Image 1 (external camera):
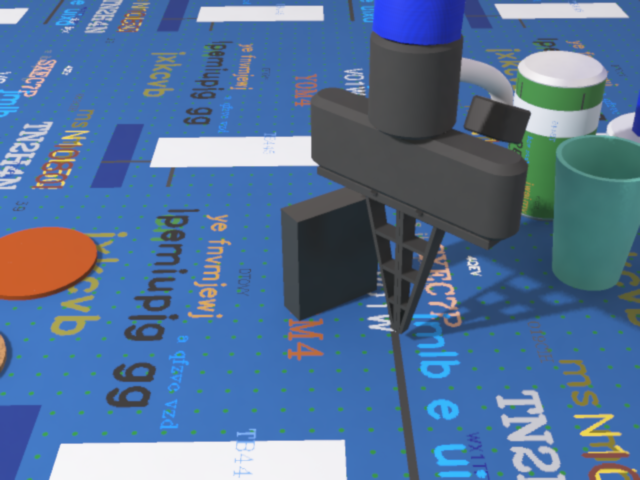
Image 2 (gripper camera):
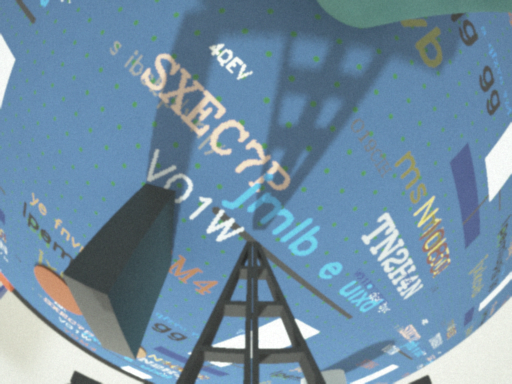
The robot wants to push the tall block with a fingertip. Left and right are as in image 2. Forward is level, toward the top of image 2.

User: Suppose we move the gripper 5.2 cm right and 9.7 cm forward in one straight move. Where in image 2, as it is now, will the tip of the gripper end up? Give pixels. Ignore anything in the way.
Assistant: [357, 82]

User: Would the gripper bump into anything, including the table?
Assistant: No
